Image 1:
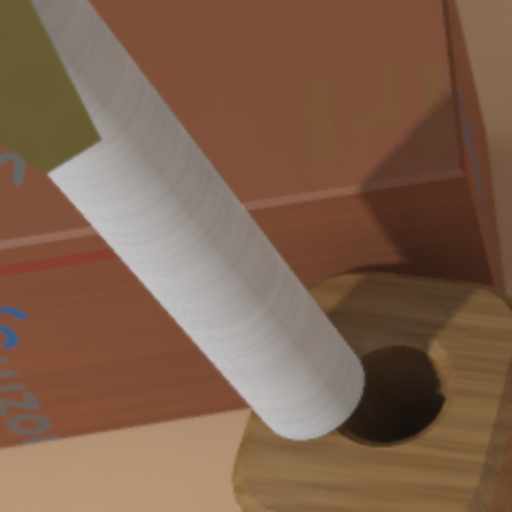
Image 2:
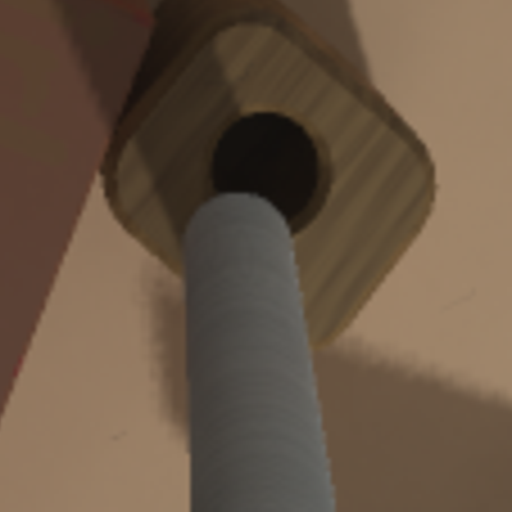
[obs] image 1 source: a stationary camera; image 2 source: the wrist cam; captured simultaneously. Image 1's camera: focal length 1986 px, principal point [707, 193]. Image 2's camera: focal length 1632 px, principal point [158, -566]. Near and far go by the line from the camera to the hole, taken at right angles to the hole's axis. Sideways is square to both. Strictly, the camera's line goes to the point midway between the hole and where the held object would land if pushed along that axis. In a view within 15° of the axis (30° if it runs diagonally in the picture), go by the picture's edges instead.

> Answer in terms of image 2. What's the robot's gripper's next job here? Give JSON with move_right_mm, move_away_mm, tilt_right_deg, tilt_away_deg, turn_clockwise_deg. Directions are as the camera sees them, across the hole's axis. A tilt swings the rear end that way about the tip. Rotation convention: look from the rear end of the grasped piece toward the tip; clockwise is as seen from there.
{"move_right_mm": 5.9, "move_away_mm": -5.0, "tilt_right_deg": 8, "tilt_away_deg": -7, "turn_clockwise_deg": 0}
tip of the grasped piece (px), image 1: [312, 390]
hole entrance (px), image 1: [389, 387]
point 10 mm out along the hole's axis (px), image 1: [371, 336]
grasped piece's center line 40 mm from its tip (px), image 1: [133, 170]
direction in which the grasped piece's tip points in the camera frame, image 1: [0.23, 0.56, 0.80]
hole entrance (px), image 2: [267, 171]
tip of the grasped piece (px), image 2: [237, 246]
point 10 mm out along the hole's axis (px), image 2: [281, 200]
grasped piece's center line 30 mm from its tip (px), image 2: [254, 422]
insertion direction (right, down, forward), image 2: [-0.08, 0.16, 0.98]
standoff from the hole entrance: 1.2 mm
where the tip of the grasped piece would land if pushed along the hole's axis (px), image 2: [235, 242]
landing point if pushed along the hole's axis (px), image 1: [314, 396]
